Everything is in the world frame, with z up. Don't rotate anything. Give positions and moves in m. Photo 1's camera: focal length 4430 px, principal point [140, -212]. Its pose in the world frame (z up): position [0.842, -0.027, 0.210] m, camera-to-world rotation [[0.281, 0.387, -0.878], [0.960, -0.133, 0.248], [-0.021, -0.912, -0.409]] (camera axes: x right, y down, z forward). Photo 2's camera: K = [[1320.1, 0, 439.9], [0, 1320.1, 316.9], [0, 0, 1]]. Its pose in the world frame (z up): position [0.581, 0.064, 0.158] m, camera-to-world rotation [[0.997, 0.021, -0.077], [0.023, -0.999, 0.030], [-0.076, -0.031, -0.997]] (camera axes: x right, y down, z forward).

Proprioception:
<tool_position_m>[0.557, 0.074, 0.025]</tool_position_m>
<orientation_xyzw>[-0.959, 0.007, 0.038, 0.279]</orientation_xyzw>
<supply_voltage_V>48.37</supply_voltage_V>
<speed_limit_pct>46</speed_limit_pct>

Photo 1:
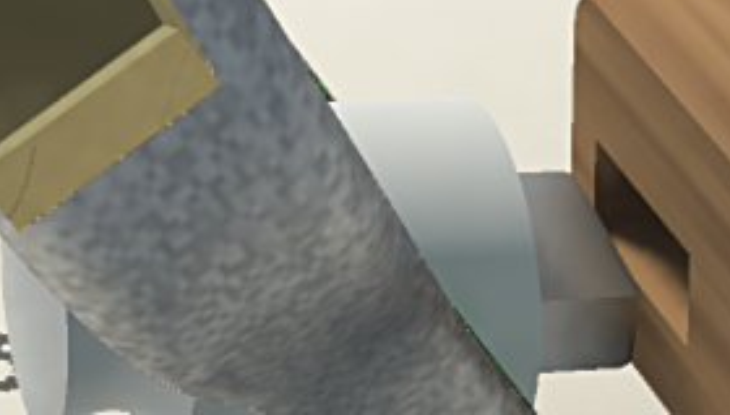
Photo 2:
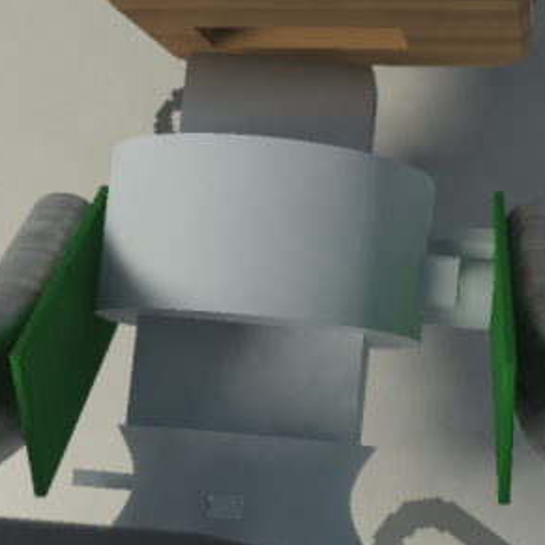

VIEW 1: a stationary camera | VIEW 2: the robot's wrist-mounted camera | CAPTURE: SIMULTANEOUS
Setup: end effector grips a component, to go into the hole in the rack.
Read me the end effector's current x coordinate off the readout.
0.557 m
